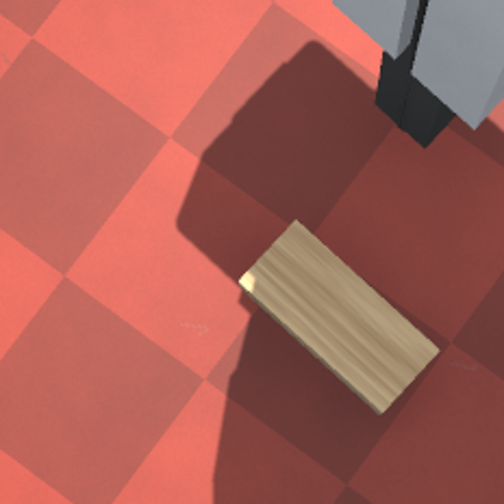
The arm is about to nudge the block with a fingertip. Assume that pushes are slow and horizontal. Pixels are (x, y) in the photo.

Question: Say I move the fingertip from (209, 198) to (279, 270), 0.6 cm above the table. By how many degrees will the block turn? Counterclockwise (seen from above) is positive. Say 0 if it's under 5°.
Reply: 0
